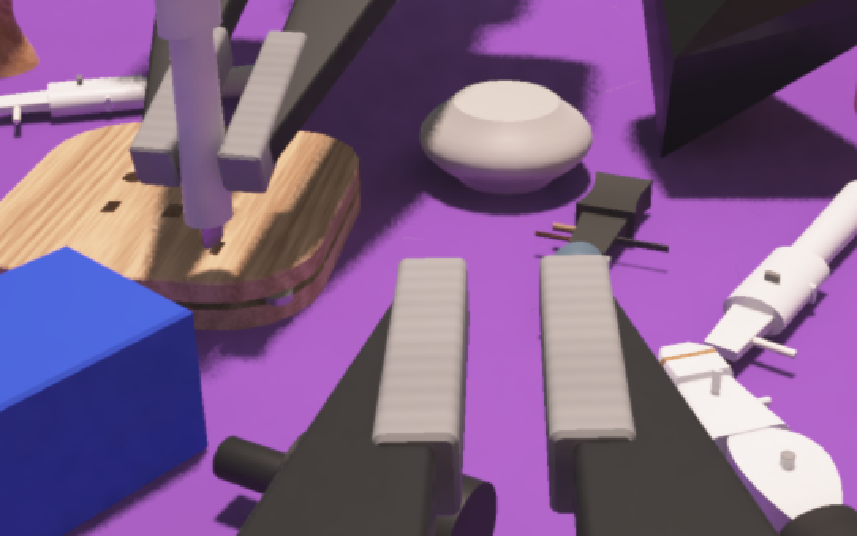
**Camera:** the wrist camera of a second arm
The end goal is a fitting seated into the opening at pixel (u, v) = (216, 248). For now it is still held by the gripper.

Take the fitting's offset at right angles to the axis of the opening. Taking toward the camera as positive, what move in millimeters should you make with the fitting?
-10 mm

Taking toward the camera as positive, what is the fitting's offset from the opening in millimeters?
10 mm

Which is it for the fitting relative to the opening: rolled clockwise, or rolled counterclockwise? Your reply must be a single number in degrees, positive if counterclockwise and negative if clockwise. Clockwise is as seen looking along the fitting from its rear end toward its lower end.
-28

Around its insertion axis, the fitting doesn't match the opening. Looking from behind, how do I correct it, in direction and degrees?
Counter-clockwise by 28°

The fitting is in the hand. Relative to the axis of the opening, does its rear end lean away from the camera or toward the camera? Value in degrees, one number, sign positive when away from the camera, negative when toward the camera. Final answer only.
-1

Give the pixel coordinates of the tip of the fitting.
[212, 245]

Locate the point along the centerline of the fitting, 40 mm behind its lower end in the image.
[190, 28]

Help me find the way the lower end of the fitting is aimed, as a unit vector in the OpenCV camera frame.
[-0.02, 0.88, 0.47]

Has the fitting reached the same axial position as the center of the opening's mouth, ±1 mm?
no

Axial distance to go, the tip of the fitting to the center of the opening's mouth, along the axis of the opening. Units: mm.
6 mm

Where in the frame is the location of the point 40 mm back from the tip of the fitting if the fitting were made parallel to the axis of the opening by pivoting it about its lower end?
[189, 27]

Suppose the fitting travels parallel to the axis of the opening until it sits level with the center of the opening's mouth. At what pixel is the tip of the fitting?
[215, 275]
